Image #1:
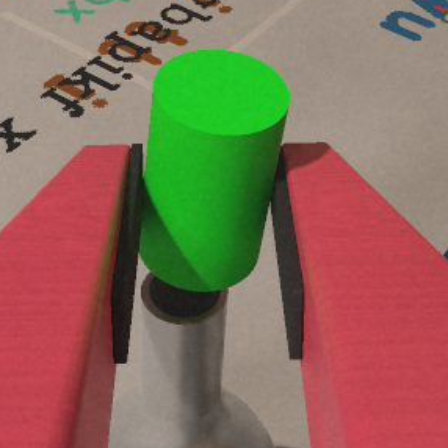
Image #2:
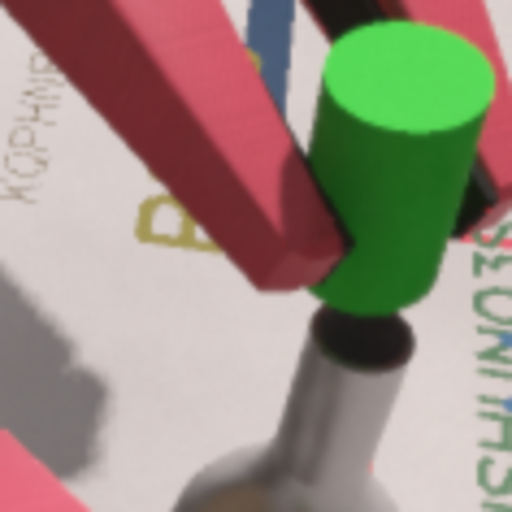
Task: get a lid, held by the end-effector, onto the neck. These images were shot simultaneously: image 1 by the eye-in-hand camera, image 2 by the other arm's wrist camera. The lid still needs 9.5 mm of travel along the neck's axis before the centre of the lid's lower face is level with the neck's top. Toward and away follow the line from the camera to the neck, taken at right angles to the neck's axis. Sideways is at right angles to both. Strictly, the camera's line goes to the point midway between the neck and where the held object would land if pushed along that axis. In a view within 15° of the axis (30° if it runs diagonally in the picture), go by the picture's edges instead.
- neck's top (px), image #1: [184, 289]
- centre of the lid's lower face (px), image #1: [198, 247]
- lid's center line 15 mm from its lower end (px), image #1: [212, 153]
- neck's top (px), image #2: [362, 333]
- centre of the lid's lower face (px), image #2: [362, 262]
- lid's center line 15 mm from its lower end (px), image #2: [389, 150]
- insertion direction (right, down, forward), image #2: [0.00, 0.64, 0.76]
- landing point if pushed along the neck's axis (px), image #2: [341, 326]
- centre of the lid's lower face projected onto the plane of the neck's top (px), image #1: [195, 300]
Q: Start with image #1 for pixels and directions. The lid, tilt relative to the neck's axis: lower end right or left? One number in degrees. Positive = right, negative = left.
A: -4
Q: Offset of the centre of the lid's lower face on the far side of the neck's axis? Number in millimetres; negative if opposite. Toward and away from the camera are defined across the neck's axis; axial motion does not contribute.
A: -2
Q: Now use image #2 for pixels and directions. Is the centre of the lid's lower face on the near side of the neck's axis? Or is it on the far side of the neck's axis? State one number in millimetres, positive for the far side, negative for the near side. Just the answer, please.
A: 0
